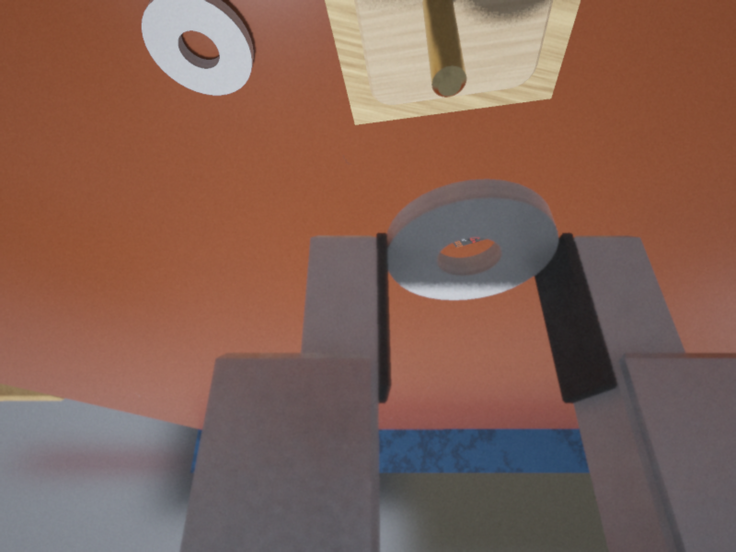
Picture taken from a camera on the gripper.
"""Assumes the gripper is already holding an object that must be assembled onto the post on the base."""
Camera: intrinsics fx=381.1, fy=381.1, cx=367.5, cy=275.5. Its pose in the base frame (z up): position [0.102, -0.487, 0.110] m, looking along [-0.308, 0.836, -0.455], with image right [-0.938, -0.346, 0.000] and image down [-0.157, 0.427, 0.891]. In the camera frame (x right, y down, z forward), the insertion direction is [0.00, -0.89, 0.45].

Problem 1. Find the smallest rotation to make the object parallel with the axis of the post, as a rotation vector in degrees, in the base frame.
[-6, -3, 0]

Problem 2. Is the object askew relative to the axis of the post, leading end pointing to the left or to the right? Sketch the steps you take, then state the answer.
Leading end at [465, 239]
10 mm back along its center line: [473, 287]
If it were straight, that would be at [472, 290]
The difference has a component of 1.9 px to the right
At about 6.31 px/mm, that's 1.9 / 6.31 = 0.3 mm
Its rear end leans asin(0.3 / 10) = 2° that way, so its leading end points to the left
Answer: Left

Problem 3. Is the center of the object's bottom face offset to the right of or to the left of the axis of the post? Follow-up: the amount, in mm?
1.1 mm left

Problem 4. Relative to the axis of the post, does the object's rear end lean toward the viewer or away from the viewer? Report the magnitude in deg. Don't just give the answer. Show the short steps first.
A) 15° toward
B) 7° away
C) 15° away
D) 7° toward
If it were straight, the object would be seen about 59° from end-on
It's seen about 52° from end-on
Its rear end leans 59 - 52 = 7° toward the viewer, so its leading end points away from the viewer
Answer: D

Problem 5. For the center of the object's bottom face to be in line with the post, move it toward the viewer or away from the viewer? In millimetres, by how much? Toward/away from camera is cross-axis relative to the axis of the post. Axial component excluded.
5.7 mm toward

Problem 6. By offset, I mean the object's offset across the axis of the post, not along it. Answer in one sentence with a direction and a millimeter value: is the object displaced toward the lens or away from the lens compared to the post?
It is displaced 5.7 mm away from the lens.

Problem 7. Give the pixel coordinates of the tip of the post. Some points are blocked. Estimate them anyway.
[449, 86]

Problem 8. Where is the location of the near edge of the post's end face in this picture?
[448, 76]

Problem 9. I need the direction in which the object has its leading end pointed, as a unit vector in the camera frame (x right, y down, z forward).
[0.01, -0.83, 0.56]

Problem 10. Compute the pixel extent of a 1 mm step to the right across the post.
5.1

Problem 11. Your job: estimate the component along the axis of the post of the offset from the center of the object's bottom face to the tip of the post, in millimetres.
33.1

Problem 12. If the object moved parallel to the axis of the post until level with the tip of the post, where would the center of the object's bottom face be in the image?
[447, 110]
